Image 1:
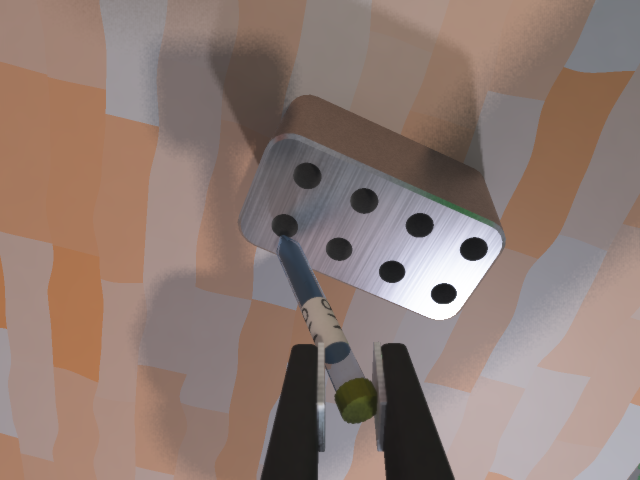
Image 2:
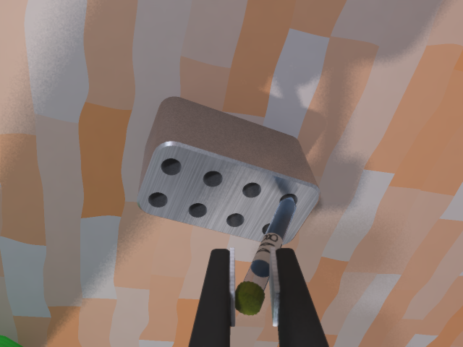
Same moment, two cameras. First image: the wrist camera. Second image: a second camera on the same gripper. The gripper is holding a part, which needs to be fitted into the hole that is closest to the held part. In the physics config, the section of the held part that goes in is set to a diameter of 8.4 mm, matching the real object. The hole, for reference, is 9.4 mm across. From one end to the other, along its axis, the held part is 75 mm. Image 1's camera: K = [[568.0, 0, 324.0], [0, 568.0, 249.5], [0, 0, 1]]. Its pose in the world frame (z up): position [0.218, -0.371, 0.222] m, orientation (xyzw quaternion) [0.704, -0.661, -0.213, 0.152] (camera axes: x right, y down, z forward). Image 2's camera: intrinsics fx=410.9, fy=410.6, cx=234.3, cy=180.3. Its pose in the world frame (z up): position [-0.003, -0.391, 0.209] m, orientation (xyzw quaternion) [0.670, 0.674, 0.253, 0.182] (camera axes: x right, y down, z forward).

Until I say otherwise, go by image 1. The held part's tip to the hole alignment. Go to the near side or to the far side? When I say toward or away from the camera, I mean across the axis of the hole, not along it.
near side
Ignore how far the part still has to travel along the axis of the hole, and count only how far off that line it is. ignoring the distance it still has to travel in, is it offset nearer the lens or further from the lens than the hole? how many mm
further from the lens, 3.1 mm
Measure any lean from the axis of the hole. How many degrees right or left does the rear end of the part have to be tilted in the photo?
25.3° left.
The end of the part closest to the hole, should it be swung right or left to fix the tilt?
It should be swung right.
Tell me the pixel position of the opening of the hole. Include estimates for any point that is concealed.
(284, 226)
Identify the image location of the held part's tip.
(282, 237)
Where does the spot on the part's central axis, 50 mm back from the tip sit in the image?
(329, 338)
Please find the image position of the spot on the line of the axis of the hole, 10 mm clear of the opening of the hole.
(279, 240)
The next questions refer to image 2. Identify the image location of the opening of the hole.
(288, 200)
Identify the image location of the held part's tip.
(290, 198)
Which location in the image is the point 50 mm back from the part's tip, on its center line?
(264, 259)
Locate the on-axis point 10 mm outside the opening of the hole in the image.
(292, 213)
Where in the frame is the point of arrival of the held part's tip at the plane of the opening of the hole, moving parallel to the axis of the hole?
(289, 195)
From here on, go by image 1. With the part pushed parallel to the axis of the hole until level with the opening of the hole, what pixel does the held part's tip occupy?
(283, 234)
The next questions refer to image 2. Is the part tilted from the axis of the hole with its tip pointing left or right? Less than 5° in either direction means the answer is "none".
right
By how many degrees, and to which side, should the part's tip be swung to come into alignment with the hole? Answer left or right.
20.2 degrees, left
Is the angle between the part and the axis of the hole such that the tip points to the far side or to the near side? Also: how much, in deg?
far side, 15.6°
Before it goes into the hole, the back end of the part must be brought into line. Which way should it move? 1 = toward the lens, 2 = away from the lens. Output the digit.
2
